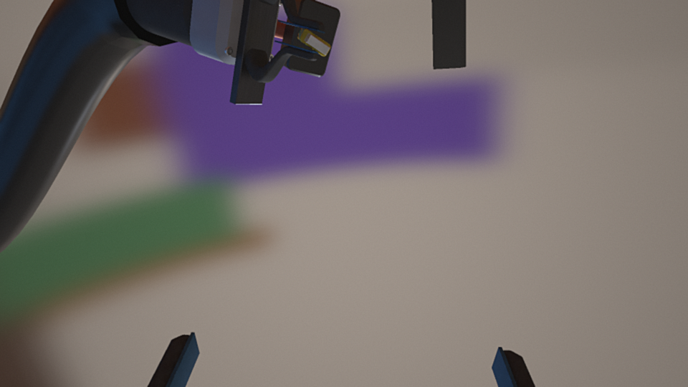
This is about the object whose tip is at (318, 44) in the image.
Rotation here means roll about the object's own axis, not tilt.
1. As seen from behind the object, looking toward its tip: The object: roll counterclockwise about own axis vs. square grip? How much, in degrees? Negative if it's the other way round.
19

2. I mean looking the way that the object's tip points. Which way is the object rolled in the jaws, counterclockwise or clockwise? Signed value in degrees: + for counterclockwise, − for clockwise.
19

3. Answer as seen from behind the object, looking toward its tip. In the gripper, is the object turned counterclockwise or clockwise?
Counterclockwise
